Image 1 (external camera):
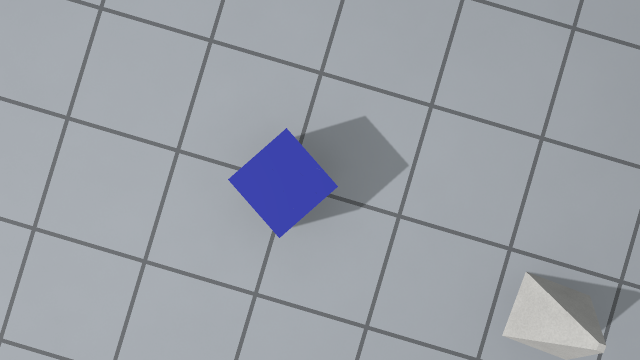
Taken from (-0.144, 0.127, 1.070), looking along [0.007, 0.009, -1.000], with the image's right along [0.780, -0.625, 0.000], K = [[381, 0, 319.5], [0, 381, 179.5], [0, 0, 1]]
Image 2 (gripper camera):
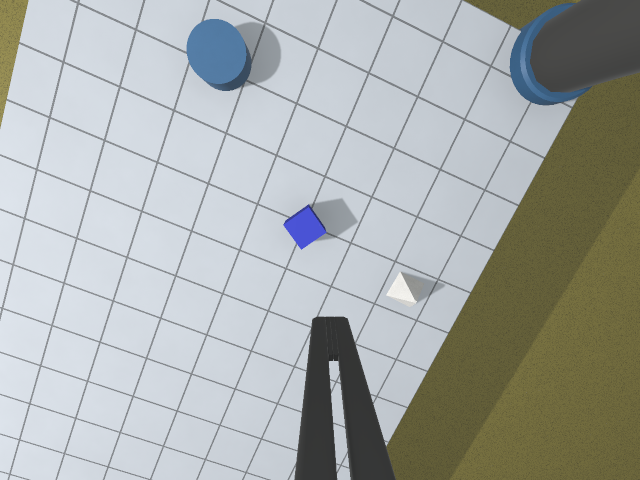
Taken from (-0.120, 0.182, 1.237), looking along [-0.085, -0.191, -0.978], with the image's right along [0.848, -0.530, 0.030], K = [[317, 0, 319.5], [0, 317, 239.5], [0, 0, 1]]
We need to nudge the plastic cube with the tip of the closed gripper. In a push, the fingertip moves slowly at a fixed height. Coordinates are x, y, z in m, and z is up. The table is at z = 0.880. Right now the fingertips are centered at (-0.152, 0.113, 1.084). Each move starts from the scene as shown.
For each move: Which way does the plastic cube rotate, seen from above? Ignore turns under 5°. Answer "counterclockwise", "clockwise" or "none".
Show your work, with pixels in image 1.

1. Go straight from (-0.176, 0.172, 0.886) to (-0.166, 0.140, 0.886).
Center of mass: (286, 183)
Path: (208, 153) to (268, 191)
Looking along the push, its line passes 0.009 m right of the center of mass.
Pushing on the right turns it counterclockwise.
Answer: counterclockwise

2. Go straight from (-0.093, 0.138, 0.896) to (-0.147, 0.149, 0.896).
Center of mass: (286, 183)
Path: (392, 96) to (284, 150)
Looking along the push, its line passes 0.014 m right of the center of mass.
Pushing on the right turns it counterclockwise.
Answer: counterclockwise

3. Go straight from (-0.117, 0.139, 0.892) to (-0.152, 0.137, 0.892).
Center of mass: (286, 183)
Path: (349, 128) to (292, 177)
The line of the push goes through the center of mass.
That leaves almost no lever to turn it.
Answer: none
